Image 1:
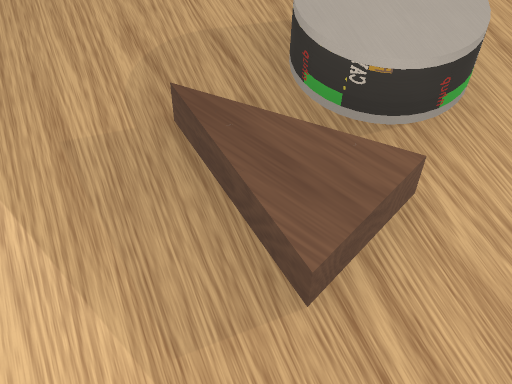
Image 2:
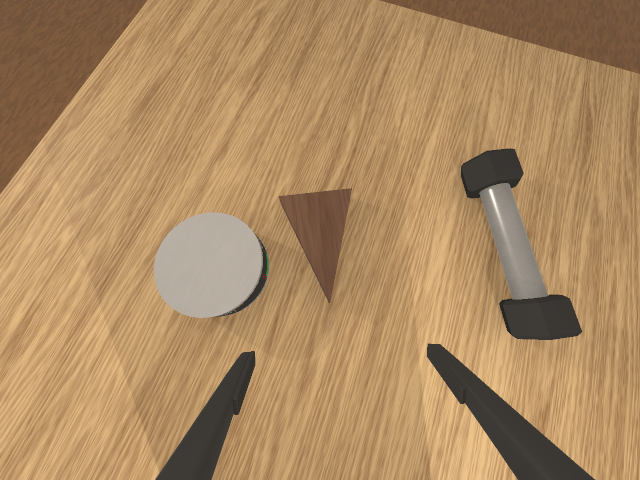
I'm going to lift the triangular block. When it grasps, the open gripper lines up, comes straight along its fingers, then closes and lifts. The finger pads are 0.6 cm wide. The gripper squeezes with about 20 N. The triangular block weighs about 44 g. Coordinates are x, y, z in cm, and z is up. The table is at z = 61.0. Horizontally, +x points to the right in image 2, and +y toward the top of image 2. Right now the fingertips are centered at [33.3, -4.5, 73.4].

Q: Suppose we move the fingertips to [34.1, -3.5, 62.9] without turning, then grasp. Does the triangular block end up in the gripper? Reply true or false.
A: false

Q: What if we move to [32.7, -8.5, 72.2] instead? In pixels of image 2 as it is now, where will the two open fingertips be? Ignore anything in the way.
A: [239, 457] and [408, 448]

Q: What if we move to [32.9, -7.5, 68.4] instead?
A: [264, 398] and [388, 392]
